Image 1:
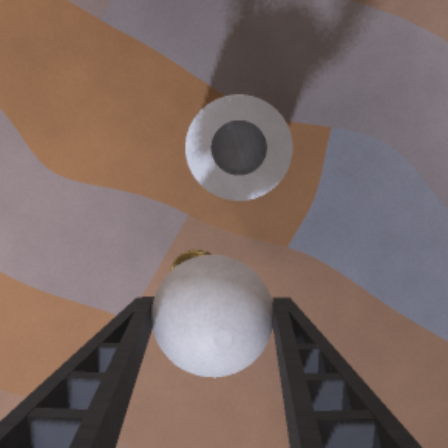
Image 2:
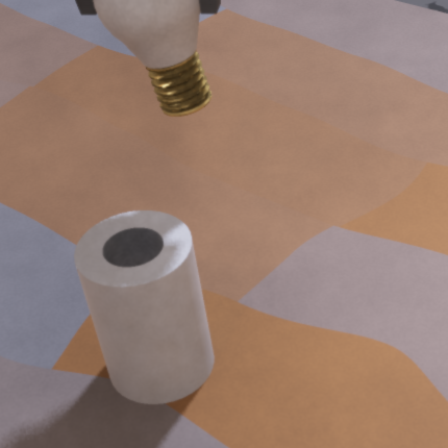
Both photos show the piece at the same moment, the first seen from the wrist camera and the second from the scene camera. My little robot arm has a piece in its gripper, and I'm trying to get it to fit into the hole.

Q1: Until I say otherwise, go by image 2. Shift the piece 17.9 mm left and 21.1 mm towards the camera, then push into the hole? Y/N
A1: No. Tilt the piece's back end 9 degrees right and 6 degrees towards the camera, pivoting on its leading end. Then make that move, and push it straight in.

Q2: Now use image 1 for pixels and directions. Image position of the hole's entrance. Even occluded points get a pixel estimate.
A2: [239, 147]

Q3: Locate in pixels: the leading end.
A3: [195, 274]

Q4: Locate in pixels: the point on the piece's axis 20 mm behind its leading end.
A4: [208, 305]

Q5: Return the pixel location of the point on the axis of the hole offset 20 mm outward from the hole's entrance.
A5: [239, 155]

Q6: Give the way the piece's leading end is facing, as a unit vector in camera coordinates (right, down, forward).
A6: [-0.18, -0.30, 0.94]

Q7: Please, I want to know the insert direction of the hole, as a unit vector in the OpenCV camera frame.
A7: [0.00, -0.27, 0.96]

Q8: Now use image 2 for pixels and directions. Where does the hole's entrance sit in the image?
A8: [133, 246]

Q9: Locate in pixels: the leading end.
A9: [187, 103]

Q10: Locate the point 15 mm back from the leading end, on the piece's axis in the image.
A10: [165, 41]

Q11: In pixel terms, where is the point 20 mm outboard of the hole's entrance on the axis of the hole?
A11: [114, 171]

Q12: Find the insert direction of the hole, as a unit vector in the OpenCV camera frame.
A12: [0.07, 0.72, 0.69]

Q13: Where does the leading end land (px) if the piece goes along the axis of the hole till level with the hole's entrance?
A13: [199, 177]

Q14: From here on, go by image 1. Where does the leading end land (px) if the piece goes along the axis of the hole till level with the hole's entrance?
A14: [199, 253]

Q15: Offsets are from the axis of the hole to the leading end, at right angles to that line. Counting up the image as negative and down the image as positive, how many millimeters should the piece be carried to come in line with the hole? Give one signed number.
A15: -26.0 mm

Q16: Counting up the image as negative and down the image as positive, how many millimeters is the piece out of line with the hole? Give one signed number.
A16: +26.0 mm

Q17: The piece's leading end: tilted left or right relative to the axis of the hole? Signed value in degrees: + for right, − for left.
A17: -10

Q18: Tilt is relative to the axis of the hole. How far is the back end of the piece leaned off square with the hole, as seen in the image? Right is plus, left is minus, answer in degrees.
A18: 10°
